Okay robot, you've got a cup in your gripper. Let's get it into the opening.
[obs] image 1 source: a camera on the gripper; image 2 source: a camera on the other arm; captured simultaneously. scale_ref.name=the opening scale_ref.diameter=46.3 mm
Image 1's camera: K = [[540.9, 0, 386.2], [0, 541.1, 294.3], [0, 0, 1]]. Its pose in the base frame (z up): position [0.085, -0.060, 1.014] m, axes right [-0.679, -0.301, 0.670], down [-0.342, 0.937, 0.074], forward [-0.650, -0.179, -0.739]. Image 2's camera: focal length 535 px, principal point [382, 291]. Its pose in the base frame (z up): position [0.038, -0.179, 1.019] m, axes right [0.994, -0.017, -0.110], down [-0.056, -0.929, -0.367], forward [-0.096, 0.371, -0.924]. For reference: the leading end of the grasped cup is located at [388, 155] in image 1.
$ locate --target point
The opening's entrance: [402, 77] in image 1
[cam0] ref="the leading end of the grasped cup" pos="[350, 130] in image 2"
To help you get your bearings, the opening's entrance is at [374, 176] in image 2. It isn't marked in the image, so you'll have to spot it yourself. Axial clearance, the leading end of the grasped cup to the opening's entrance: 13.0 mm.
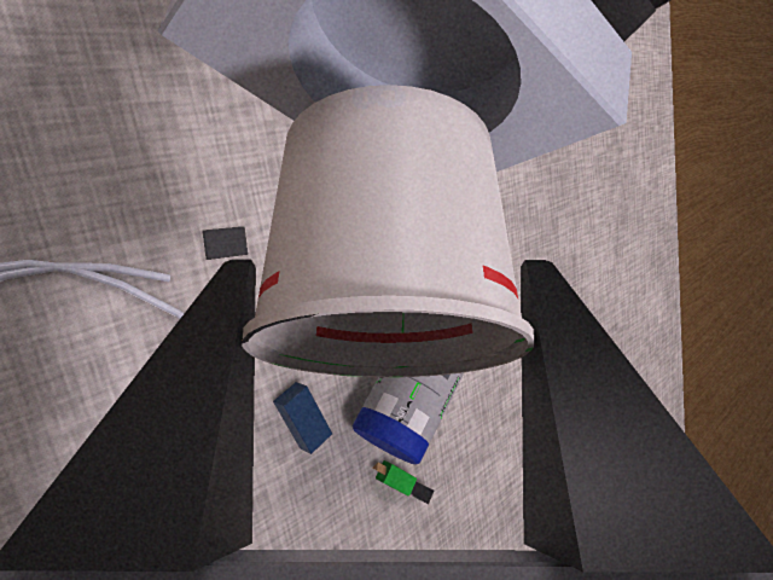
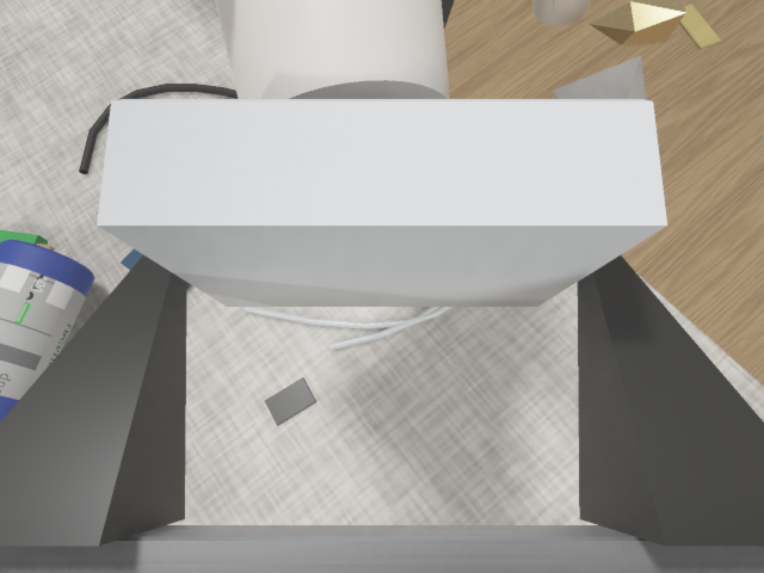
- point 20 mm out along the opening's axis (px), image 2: [374, 82]
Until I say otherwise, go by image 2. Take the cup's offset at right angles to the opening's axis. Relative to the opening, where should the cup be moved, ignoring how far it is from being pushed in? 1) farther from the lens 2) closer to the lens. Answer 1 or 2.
2
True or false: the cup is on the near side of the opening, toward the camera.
False
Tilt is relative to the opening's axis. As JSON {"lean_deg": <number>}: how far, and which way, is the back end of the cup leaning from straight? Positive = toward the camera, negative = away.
{"lean_deg": 7}
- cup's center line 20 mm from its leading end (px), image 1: [388, 244]
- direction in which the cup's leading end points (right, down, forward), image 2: [0.16, 0.98, -0.08]
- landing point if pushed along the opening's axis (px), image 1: [400, 103]
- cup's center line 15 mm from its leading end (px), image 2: [339, 60]
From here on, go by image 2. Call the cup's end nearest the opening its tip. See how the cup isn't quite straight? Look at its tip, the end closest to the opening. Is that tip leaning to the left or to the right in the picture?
Right
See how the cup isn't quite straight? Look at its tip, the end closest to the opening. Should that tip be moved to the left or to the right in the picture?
Left
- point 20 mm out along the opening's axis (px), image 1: [381, 162]
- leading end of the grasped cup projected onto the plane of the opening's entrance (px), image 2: [349, 189]
